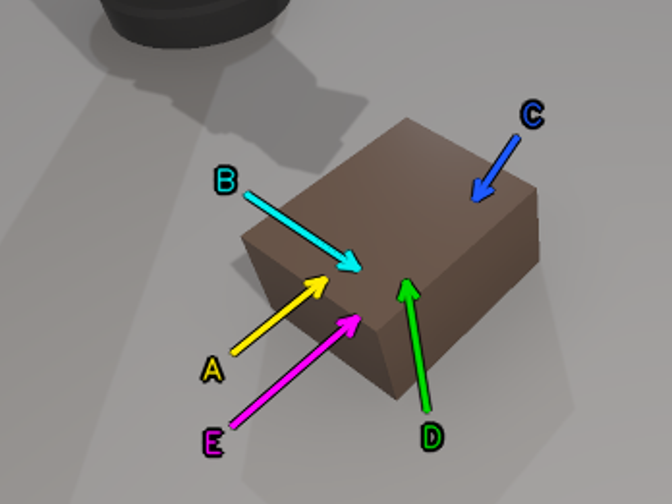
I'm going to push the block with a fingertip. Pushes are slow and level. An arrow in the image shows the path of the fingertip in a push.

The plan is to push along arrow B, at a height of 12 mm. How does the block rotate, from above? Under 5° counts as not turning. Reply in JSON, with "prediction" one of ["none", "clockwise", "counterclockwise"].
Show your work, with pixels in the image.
The push goes from [247, 194] to [356, 268].
In the image, it goes mostly right.
The center of mass is at [402, 249]. Projected to the push's height, it's at [404, 262].
The push's line passes below the center of mass.
Pushing right, below the center of mass, turns it counterclockwise.
Answer: {"prediction": "counterclockwise"}
